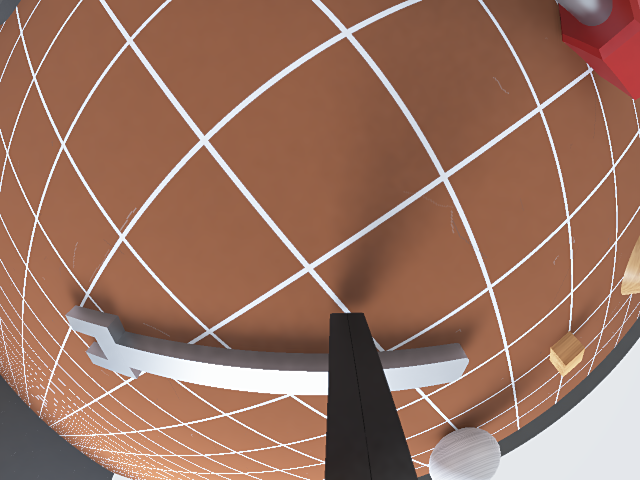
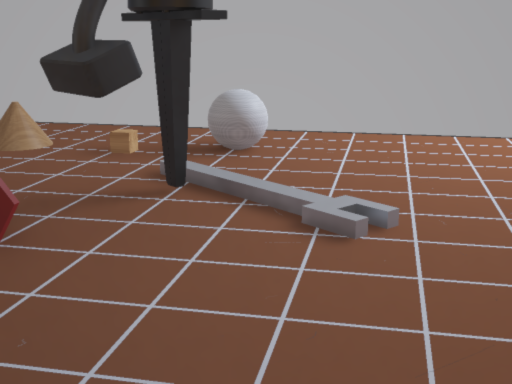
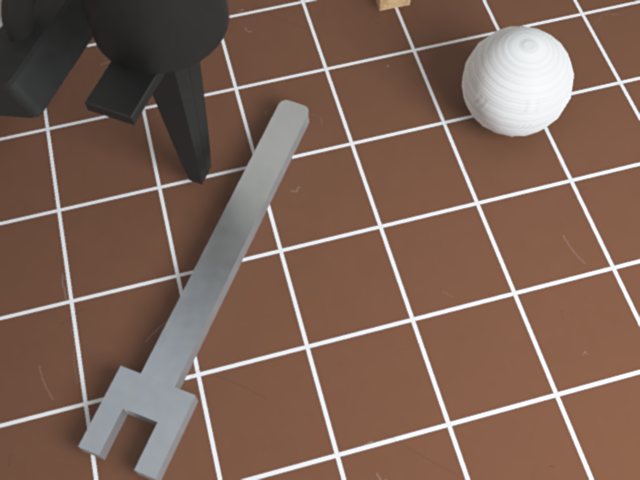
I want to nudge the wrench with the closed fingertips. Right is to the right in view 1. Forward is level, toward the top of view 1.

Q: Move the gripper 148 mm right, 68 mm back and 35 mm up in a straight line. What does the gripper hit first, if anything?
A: Nothing
